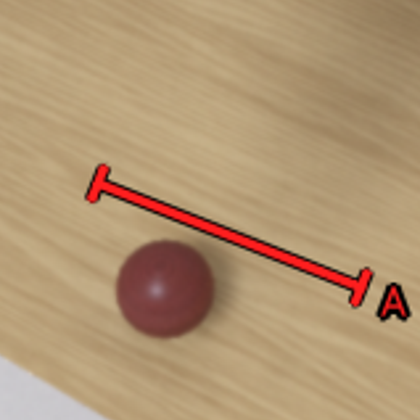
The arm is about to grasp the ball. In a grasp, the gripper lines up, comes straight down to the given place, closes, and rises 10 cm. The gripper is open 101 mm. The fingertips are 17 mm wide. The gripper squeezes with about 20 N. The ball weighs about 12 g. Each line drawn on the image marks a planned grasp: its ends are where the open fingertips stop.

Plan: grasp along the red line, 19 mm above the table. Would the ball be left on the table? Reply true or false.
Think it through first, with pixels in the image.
Open fingertips: (97, 183) and (361, 287)
Way in: clear.
Between the pads: nothing. They close 1 mm to the side of it.
Answer: true
